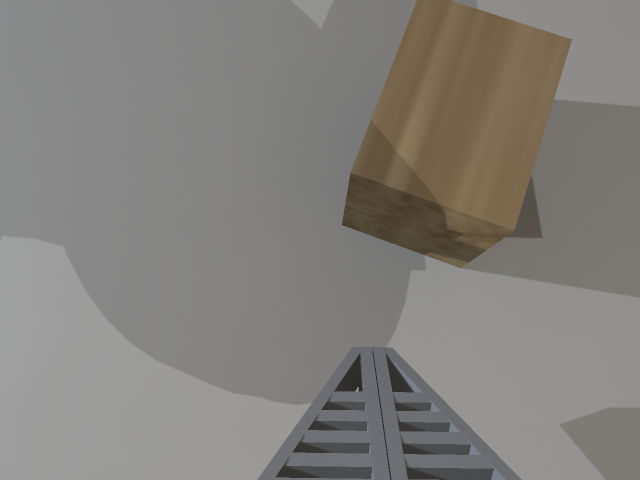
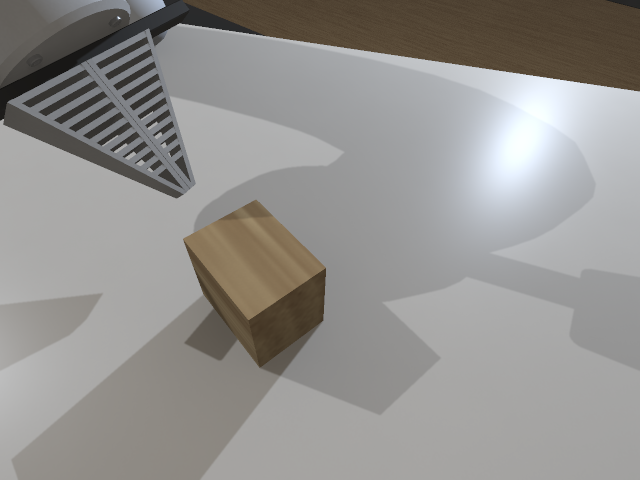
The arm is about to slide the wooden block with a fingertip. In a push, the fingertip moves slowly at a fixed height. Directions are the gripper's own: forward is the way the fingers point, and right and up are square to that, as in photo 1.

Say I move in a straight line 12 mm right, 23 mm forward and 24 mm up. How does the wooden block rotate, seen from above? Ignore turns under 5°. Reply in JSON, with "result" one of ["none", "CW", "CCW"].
{"result": "none"}

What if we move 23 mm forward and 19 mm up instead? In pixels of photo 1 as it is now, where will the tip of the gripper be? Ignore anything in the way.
[367, 220]

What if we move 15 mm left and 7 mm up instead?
[289, 333]
